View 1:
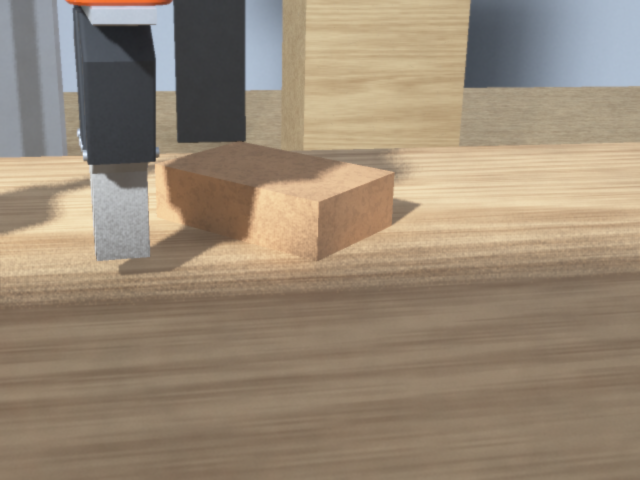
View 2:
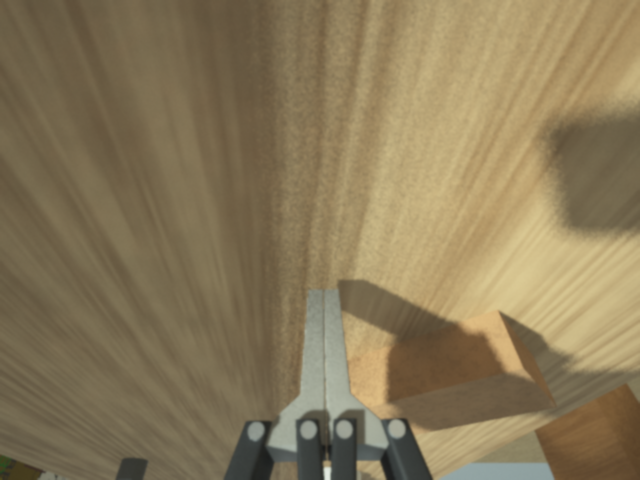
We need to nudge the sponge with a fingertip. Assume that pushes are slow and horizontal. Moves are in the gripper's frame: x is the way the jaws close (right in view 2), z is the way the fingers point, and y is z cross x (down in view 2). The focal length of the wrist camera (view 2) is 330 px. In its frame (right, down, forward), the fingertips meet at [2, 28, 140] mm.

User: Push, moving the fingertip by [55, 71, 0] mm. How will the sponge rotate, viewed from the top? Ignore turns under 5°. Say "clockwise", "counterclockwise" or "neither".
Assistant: neither

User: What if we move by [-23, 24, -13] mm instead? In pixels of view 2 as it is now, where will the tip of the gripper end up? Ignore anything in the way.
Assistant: [273, 360]

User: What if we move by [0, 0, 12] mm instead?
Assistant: [323, 282]

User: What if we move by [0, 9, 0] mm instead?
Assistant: [324, 316]
